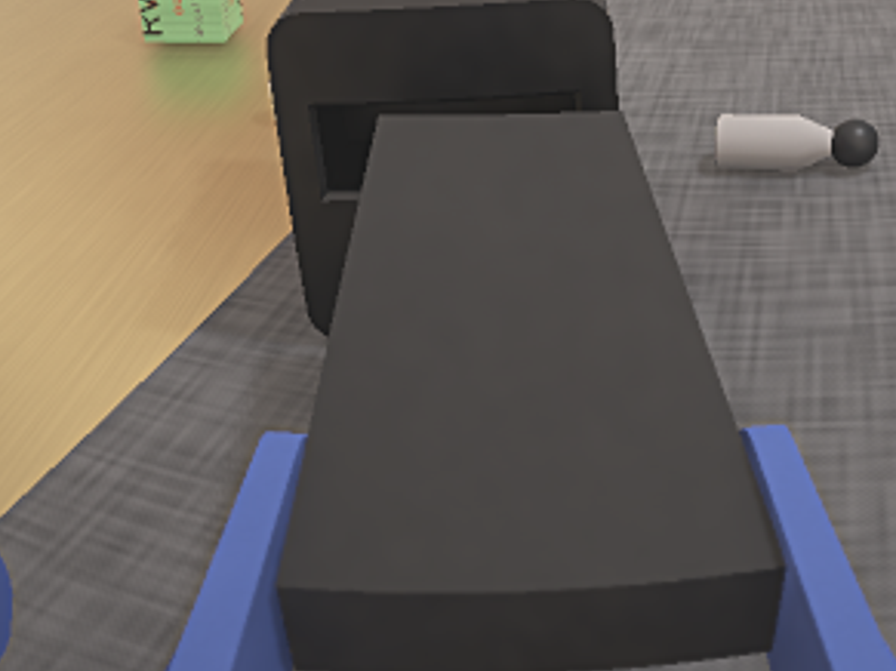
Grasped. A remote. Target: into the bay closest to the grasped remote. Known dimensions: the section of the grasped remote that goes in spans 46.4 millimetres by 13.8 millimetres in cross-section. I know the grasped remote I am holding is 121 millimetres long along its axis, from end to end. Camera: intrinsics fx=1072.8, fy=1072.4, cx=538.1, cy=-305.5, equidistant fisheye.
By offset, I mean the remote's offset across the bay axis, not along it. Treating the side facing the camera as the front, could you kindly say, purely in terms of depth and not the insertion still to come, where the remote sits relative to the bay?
In front of it
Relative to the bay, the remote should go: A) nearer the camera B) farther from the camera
B
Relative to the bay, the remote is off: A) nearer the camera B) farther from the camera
A
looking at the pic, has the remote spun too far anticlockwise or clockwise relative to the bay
clockwise
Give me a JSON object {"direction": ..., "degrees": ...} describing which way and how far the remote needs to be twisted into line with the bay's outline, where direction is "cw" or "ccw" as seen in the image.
{"direction": "ccw", "degrees": 4}
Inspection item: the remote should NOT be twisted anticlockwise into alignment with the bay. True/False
False
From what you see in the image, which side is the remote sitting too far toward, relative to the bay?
The right
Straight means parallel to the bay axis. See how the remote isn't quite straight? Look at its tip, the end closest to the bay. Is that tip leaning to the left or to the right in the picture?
Left
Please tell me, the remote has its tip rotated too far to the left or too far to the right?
Too far to the left.
